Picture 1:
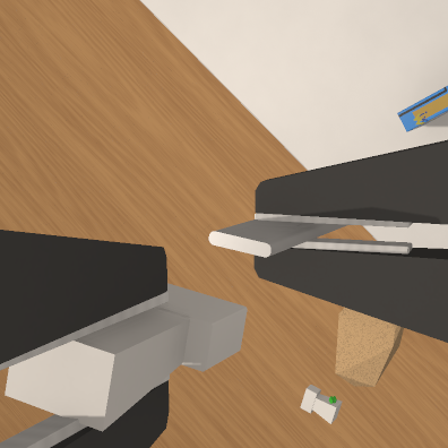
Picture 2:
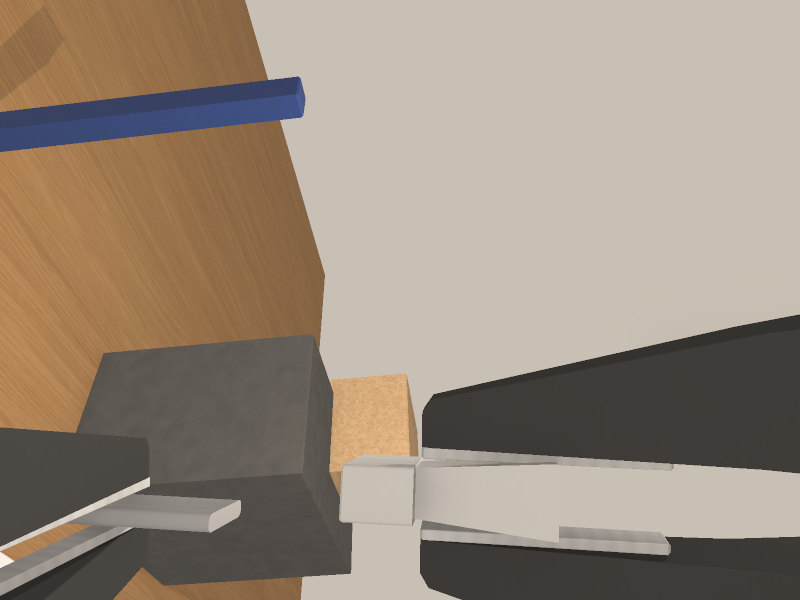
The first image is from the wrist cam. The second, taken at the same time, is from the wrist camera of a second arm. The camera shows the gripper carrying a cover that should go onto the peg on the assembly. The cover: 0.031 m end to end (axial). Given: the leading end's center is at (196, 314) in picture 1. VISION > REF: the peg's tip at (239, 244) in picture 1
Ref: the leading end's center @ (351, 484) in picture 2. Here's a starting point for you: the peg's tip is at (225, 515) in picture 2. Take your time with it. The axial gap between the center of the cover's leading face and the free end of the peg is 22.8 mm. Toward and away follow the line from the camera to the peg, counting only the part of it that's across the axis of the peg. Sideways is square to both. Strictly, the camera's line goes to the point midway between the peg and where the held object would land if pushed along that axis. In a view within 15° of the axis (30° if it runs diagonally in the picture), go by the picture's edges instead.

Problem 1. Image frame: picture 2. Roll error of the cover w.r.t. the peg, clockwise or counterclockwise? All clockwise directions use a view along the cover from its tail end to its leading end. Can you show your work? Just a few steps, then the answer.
Across its leading end, its midline runs from (350, 511) to (353, 458)
Matched to the peg, that would run from (350, 511) to (352, 458)
So it's rolled about 2° clockwise
Final answer: Clockwise
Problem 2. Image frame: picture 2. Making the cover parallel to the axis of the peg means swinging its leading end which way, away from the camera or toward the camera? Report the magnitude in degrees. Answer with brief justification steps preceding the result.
If it were straight, the cover would be seen about 80° from end-on
It's seen about 81° from end-on
Its tail end leans 81 - 80 = 1° away from the camera, so its leading end points toward the camera
Final answer: Away, 1 degree
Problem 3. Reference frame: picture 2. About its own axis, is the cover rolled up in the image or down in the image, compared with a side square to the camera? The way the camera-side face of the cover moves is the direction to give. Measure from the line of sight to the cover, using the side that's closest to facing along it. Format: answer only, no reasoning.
Down
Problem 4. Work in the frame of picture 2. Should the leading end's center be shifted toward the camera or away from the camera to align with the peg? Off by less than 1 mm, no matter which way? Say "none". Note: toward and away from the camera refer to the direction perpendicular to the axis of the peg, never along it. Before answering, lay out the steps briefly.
Picture 2: leading end at (351, 484), peg at (225, 515)
Picture 1: leading end at (196, 314), peg at (239, 244)
Let g be the gap along the axis, d the offset away from picture 2's camera, and s the offset downward in picture 2
s ≈ -5.9 mm
In picture 2 it looks 18.7 mm out along the axis: 0.94 g + 0.34 d + 0.01 s = 18.7
In picture 1 it looks 9.3 mm across the axis (down is positive): -0.63 d - 0.78 s = 9.3
Solving: g = 22.7 mm, d = -7.5 mm
Final answer: Away
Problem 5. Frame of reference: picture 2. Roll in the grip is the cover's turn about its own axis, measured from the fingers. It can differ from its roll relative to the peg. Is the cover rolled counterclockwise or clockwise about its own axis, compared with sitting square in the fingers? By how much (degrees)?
Clockwise, 12 degrees
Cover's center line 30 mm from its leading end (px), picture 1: (64, 372)
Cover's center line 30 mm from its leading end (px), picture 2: (543, 494)
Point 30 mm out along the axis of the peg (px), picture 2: (399, 525)
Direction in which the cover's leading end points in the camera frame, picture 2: [-0.99, -0.02, 0.10]
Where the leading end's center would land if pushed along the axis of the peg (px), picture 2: (214, 477)
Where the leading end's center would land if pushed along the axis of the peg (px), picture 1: (261, 284)
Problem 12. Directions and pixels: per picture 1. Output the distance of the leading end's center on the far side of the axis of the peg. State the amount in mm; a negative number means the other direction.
-1.6
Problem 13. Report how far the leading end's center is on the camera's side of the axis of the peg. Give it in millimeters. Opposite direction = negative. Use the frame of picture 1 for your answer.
1.6
